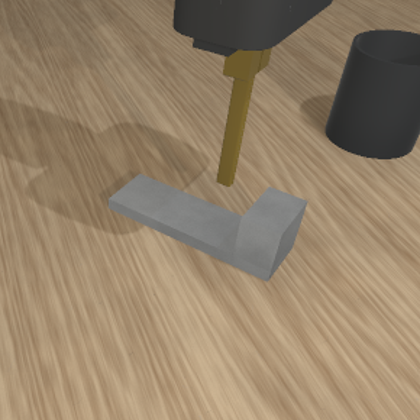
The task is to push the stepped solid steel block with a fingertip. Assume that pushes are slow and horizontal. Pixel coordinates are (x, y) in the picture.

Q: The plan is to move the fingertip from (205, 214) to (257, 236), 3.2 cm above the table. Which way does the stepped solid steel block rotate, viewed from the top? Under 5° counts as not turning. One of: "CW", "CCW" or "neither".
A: CCW
